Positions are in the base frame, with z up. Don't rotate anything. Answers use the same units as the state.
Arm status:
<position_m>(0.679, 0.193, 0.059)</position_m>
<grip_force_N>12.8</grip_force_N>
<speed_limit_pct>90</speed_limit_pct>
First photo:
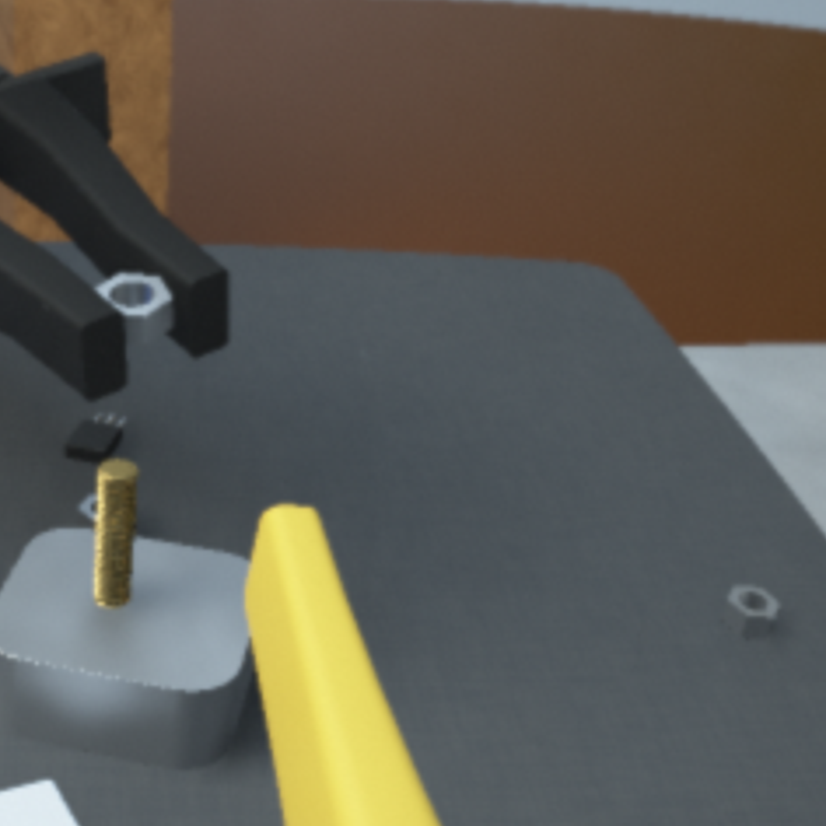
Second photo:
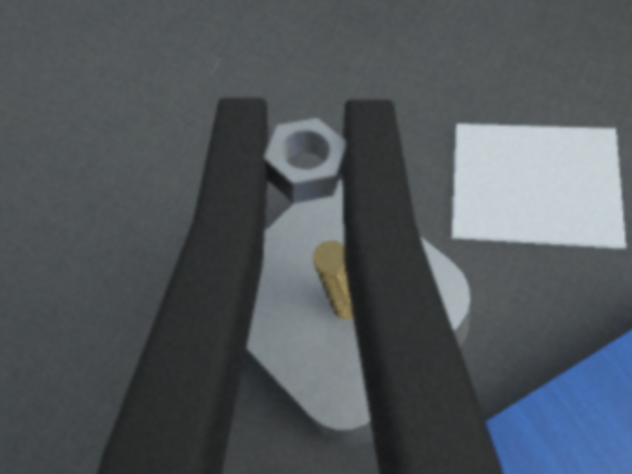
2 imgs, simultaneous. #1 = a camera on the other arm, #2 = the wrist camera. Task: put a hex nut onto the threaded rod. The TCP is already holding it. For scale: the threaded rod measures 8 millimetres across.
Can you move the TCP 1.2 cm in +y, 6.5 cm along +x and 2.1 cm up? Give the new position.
(0.744, 0.205, 0.080)

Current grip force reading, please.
12.8 N
